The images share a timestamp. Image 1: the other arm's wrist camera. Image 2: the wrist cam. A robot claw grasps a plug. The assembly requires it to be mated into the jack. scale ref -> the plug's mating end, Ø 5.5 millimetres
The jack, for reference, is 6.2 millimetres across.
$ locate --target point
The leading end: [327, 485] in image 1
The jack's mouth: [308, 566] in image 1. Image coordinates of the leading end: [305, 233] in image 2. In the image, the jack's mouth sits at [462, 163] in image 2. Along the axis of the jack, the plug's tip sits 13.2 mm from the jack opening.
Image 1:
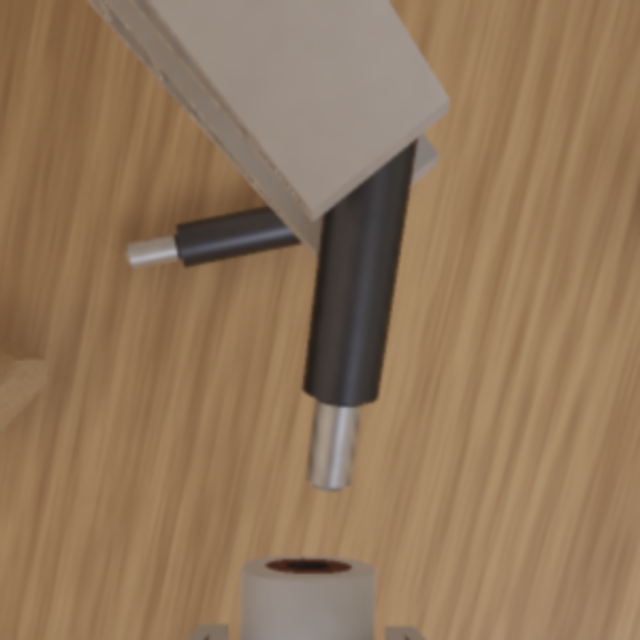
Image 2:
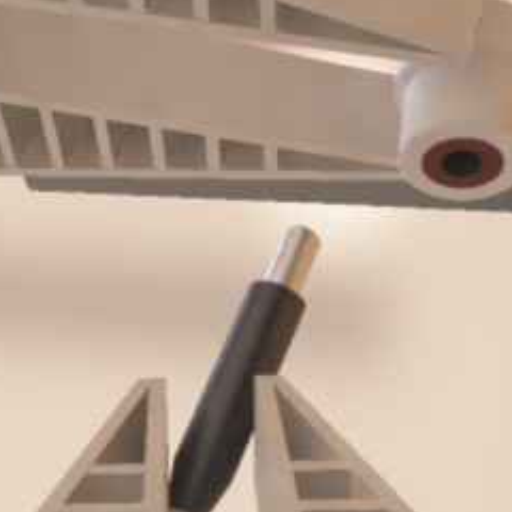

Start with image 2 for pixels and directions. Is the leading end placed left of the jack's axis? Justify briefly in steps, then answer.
Leading end at [305, 233], jack at [462, 163]
Gap along the axis ≈ 13.2 mm
Pushed straight in, it lands at [314, 160]
Its miss has a component of 147.8 px left
Scale that way ≈ 6.94 px/mm
Offset = 147.8 / 6.94 = 21.3 mm
Final answer: yes

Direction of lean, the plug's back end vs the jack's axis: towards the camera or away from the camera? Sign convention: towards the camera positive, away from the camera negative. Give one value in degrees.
-5

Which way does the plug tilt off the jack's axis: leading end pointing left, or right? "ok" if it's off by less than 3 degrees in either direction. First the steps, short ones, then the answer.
Leading end at [305, 233]
30 mm back along its center line: [227, 413]
If it were straight, that would be at [281, 417]
The difference has a component of 56.5 px left
At about 7.42 px/mm, that's 56.5 / 7.42 = 7.6 mm
Its back end leans asin(7.6 / 30) = 15° that way, so its leading end points right
Final answer: right

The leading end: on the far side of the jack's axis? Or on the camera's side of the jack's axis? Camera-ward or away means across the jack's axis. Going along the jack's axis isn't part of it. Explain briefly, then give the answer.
Image 2: leading end at [305, 233], jack at [462, 163]
Image 1: leading end at [327, 485], jack at [308, 566]
Let g be the gap along the axis, d the offset away from image 2's camera, and s the offset to the right in image 2
s ≈ -21.3 mm
In image 2 it looks 10.1 mm out along the axis: 0.78 g + 0.62 d + 0.05 s = 10.1
In image 1 it looks 1.9 mm across the axis (right is positive): 1.0 d - 0.04 s = 1.9
Solving: g = 13.5 mm, d = 1.0 mm
Final answer: far side
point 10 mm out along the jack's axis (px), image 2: [459, 219]
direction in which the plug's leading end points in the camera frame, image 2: [0.40, -0.86, 0.31]
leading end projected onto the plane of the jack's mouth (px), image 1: [324, 598]

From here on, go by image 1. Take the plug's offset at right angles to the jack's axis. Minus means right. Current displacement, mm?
-2.1 mm

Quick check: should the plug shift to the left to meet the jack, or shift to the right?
It should shift to the left.
